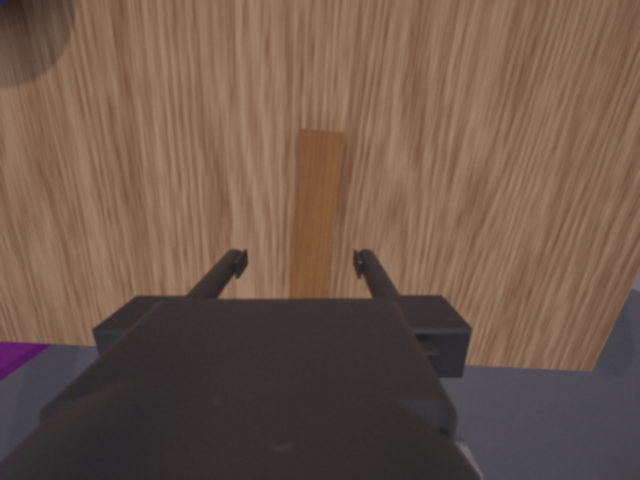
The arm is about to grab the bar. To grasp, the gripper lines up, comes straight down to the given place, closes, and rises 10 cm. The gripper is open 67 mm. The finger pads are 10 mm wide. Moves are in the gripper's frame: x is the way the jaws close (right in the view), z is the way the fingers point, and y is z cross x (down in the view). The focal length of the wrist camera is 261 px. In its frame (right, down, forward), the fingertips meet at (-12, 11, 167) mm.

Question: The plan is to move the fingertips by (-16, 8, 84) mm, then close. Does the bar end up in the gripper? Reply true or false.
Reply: false

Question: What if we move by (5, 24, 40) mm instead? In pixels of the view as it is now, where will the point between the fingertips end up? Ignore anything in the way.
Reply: (309, 267)

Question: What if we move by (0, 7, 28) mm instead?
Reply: (303, 252)
